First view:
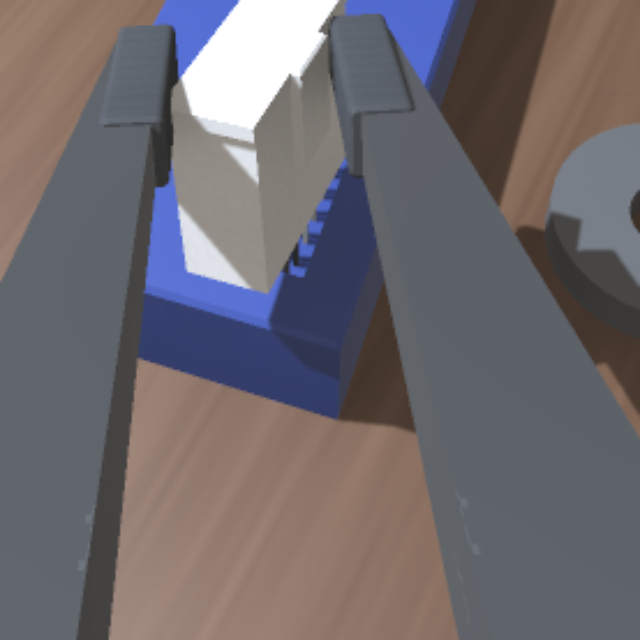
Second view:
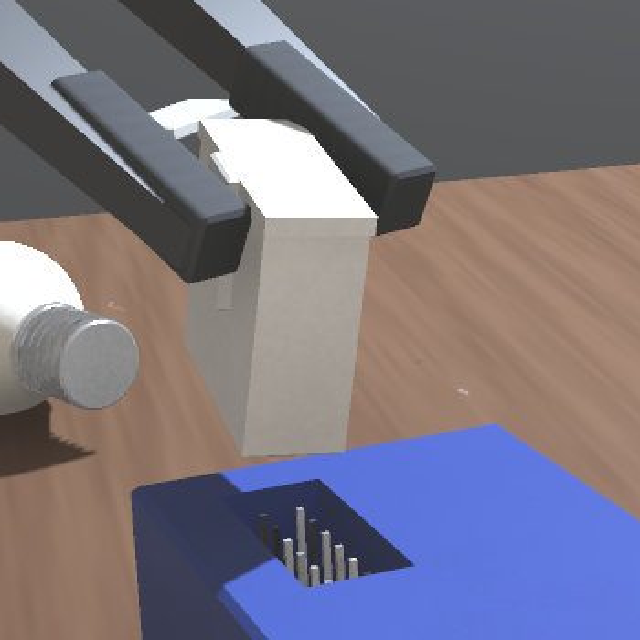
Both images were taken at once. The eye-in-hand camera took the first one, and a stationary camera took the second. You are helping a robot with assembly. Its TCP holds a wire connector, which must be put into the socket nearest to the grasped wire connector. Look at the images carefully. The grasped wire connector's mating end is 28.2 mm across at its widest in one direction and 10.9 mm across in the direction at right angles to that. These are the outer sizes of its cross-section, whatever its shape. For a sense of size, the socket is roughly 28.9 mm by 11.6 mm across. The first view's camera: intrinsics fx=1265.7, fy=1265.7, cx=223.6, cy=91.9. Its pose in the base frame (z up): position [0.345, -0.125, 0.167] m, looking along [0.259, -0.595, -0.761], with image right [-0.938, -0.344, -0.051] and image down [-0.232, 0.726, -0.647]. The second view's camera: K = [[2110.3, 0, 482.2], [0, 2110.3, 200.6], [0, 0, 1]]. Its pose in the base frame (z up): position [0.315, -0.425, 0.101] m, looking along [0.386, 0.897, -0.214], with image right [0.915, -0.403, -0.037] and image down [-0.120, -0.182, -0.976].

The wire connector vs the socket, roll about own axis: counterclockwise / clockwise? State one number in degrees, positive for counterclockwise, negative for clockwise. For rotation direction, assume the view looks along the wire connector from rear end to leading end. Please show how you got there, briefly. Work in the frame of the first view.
Across its leading end, its midline runs from (233, 200) to (311, 219)
Matched to the socket, that would run from (232, 201) to (312, 217)
So it's rolled about 4° clockwise
Answer: -4
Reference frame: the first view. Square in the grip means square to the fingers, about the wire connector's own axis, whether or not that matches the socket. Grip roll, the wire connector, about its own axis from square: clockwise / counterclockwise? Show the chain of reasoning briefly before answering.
Across its leading end, its midline runs from (233, 200) to (311, 219)
Square in the fingers, that would run from (230, 212) to (314, 206)
So it's rolled about 25° clockwise
Answer: Clockwise
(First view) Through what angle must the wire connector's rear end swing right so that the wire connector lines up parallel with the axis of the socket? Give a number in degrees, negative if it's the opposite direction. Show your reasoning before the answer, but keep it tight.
Leading end at (272, 209)
20 mm back along its center line: (262, 87)
If it were straight, that would be at (268, 111)
The difference has a component of 5.3 px left
At about 8.41 px/mm, that's 5.3 / 8.41 = 0.6 mm
Its rear end leans asin(0.6 / 20) = 2° that way, so its leading end points right
Answer: 2
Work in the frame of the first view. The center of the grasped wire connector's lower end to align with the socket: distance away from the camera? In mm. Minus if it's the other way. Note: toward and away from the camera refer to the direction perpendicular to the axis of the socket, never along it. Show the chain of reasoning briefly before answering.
The first view: leading end at (272, 209), socket at (295, 184)
The second view: leading end at (260, 396), socket at (312, 529)
Let g be the gap along the axis, d the offset away from the first view's camera, and s the offset to the right in the first view
s ≈ -3.3 mm
In the first view it looks -3.2 mm out along the axis: 0.59 g + 0.81 d + 0.01 s = -3.2
In the second view it looks 14.6 mm out along the axis: 0.93 g - 0.28 d - 0.22 s = 14.6
Solving: g = 11.3 mm, d = -12.1 mm
Answer: 12.1
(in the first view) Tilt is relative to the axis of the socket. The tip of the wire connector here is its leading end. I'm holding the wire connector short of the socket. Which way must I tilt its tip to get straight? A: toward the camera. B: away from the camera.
B
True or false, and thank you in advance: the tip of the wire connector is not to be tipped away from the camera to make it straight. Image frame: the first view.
False
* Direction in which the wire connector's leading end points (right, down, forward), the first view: [0.08, 0.79, 0.61]
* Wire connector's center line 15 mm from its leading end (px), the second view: (273, 269)
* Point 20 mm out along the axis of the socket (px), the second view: (301, 345)
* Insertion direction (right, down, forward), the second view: [0.04, 0.98, 0.21]
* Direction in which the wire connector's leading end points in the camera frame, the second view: [-0.13, 0.93, 0.34]
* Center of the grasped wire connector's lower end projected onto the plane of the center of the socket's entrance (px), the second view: (266, 494)
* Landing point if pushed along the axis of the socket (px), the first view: (273, 256)
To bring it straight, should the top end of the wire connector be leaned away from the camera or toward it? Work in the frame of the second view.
Lean it 8 degrees away from the camera.
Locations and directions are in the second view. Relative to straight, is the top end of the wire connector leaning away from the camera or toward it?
It leans 8 degrees toward the camera.
